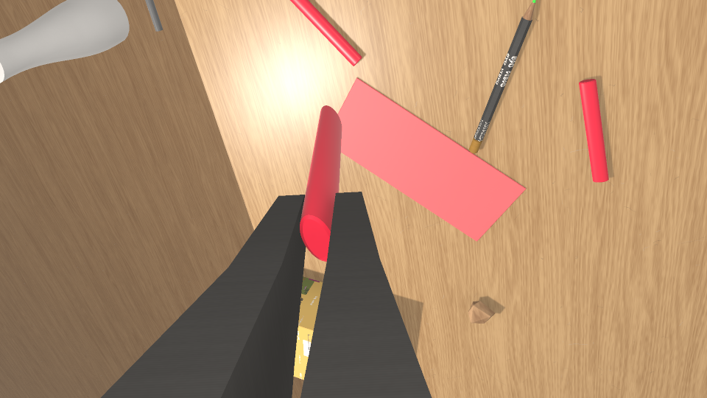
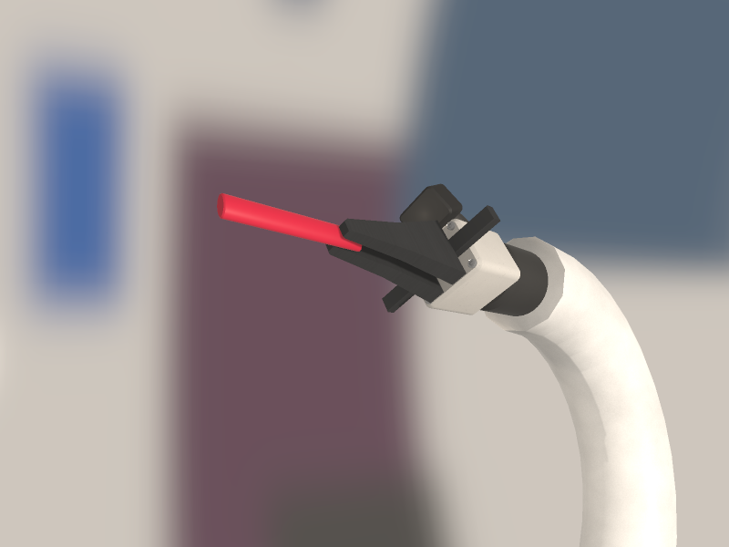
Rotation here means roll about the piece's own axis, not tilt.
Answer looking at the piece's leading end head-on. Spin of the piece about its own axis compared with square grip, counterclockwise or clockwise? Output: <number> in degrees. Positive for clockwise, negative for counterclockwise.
20.5

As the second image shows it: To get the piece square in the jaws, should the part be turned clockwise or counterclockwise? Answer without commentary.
Counterclockwise

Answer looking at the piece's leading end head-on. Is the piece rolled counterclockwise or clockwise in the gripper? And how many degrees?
Clockwise, 20.5°

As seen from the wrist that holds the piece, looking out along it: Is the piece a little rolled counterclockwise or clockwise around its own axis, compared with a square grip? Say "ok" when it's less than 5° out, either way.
Counterclockwise
